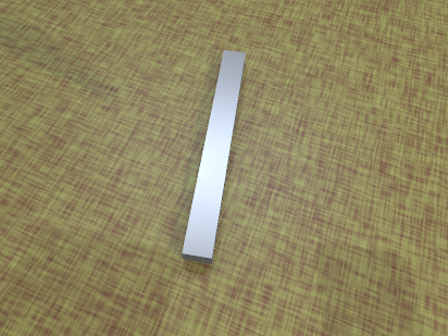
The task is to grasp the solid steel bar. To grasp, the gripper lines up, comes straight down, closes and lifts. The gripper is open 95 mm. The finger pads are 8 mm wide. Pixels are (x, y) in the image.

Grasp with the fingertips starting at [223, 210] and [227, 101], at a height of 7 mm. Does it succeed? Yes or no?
No
